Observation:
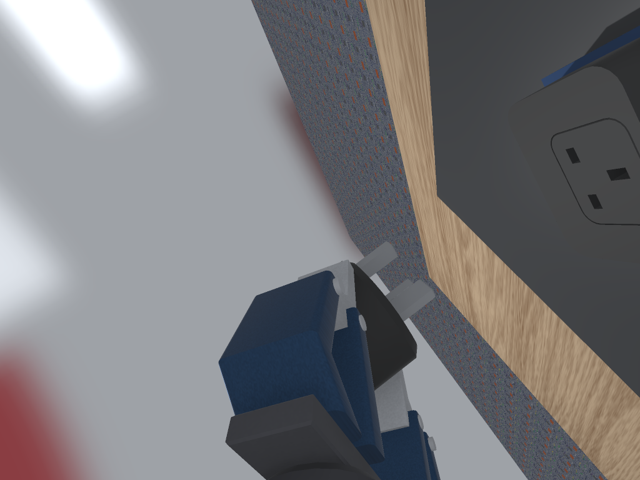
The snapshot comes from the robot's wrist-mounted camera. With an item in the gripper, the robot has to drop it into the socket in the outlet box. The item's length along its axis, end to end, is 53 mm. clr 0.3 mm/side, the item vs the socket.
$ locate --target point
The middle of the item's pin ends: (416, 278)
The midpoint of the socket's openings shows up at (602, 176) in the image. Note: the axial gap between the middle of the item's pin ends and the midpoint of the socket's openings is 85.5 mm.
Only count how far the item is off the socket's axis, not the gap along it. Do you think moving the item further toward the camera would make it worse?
Yes
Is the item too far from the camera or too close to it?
Too close to the camera, by 2 mm.
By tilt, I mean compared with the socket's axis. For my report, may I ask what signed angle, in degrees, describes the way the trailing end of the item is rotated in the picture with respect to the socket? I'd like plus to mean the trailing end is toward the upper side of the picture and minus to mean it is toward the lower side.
-7°
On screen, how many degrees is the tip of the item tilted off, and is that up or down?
7°, up
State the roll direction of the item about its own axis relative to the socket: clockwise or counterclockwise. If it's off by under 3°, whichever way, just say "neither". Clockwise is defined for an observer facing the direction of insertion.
Clockwise
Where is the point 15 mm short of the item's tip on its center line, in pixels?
(385, 301)
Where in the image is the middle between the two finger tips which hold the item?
(351, 317)
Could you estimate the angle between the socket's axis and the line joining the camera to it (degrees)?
52
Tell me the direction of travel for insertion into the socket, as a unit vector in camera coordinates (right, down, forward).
[0.87, -0.49, 0.06]
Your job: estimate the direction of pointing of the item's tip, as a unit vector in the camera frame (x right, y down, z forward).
[0.80, -0.59, 0.08]
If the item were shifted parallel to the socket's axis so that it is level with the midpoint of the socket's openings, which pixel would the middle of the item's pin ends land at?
(601, 171)
